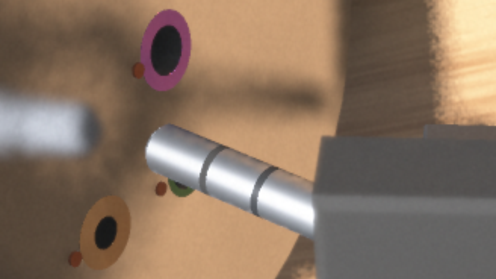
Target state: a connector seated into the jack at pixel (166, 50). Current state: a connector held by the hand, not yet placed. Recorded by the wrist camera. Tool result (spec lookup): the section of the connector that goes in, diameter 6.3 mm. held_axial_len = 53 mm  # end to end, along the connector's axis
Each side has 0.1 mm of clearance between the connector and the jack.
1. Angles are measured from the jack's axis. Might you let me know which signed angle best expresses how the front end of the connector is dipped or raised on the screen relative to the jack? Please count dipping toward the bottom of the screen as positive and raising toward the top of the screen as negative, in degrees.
-7.7°
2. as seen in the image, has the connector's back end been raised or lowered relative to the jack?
it's been lowered.
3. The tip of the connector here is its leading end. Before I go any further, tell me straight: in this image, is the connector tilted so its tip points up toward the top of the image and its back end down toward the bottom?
Yes
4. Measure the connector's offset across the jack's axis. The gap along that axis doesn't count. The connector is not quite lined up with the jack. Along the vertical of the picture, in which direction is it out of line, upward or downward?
Downward
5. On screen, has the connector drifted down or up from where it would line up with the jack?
Down
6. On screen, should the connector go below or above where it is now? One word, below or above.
above
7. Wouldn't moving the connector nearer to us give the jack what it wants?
No
